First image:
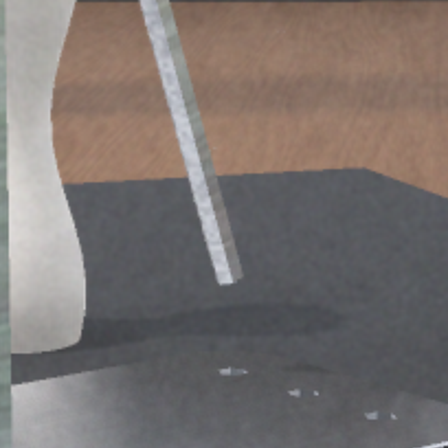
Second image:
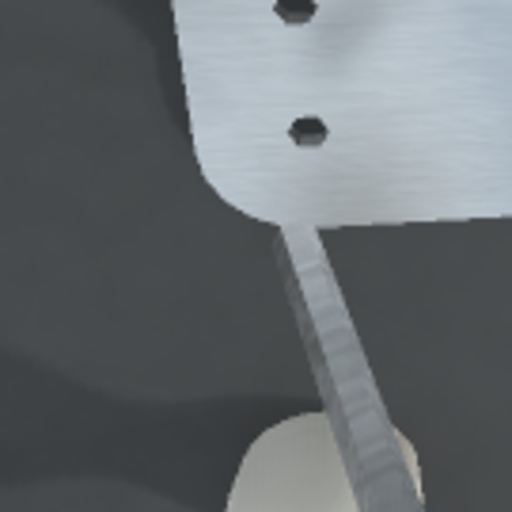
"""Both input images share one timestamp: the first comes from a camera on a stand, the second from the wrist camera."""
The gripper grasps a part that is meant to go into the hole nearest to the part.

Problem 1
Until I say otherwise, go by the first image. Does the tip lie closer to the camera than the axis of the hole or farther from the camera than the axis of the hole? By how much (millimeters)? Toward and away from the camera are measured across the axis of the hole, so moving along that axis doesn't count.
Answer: 0 mm
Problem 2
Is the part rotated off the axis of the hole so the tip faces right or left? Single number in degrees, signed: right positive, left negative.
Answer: 14
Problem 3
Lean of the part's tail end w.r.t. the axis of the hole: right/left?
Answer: left
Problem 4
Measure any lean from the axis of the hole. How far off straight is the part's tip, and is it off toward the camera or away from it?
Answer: 16°, away from the camera
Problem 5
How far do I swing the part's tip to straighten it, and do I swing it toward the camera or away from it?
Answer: 16°, toward the camera
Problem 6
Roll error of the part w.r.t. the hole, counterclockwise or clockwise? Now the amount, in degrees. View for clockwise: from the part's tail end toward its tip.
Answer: 2 deg counterclockwise
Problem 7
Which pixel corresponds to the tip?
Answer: (230, 278)
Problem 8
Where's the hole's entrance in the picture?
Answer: (232, 371)
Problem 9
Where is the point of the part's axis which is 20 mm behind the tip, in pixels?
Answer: (200, 169)
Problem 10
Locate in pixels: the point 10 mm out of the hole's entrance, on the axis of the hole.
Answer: (233, 311)
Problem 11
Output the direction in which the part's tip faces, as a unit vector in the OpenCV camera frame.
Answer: [0.28, 0.84, 0.46]
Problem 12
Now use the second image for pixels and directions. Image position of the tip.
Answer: (293, 236)
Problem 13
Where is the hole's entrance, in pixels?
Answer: (308, 132)
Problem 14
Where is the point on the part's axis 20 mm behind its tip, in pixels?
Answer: (344, 379)
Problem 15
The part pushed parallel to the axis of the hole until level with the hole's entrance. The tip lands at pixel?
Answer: (311, 135)
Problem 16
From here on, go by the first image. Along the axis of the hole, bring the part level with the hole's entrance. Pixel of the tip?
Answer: (229, 371)
